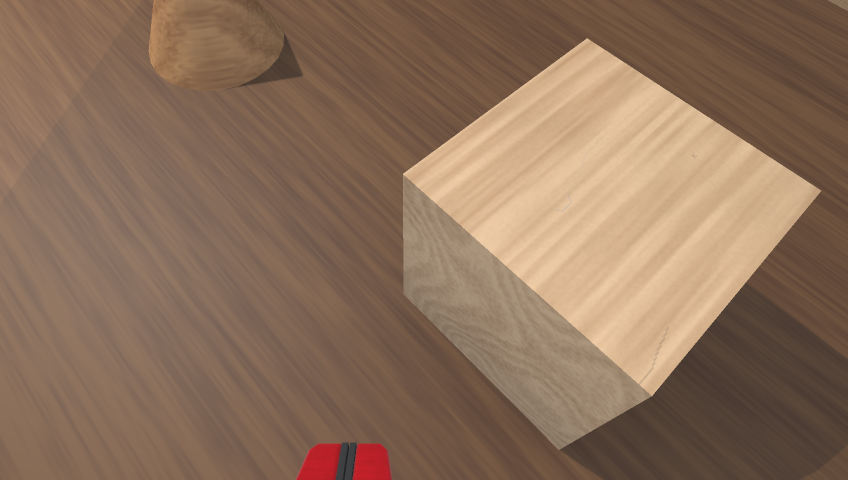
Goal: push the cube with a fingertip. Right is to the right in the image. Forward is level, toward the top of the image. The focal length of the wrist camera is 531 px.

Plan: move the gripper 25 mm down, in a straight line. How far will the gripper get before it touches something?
All the way

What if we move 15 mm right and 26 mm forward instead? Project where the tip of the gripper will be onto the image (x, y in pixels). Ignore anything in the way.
(432, 313)

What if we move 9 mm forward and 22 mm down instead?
(361, 422)

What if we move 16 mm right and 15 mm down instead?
(437, 462)

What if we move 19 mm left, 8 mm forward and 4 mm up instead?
(244, 398)
